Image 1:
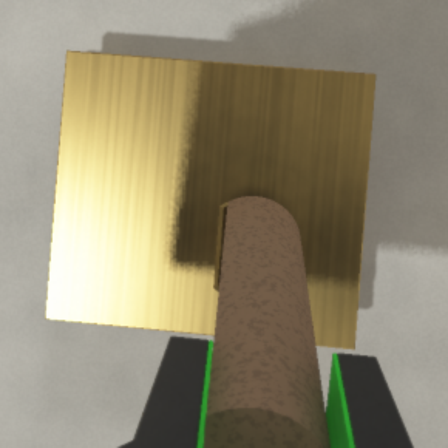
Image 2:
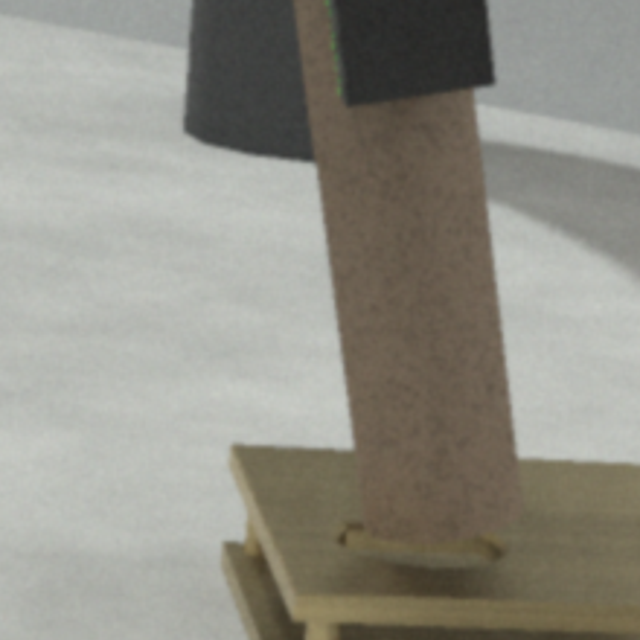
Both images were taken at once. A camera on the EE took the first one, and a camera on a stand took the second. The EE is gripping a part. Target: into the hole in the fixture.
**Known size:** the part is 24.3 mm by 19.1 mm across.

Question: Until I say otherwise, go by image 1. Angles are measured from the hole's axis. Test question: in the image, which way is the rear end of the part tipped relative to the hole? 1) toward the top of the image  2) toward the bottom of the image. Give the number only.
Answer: 2
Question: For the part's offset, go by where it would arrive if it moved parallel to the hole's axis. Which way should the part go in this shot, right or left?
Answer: It should go left.
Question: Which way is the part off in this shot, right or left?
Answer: It's off to the right.
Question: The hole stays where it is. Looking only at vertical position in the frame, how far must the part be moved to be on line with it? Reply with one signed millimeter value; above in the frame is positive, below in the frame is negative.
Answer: -3.0 mm
